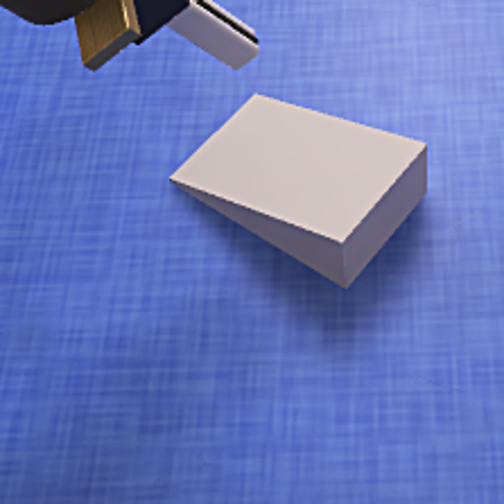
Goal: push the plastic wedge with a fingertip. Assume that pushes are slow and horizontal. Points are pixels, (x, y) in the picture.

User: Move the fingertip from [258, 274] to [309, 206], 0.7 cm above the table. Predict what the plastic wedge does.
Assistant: It slides along with almost no turn.
